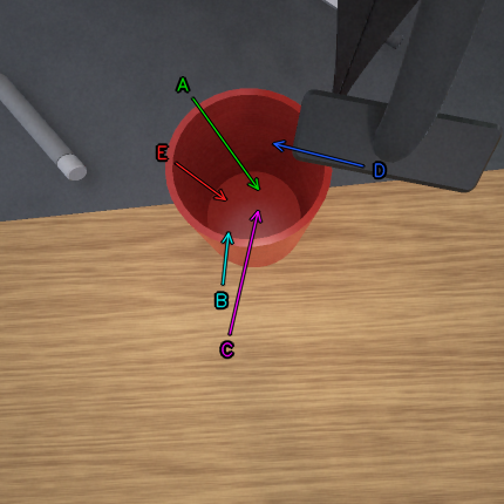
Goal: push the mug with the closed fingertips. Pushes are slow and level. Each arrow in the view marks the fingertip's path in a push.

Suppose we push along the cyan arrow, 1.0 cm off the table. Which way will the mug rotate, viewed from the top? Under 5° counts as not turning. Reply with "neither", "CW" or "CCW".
CW
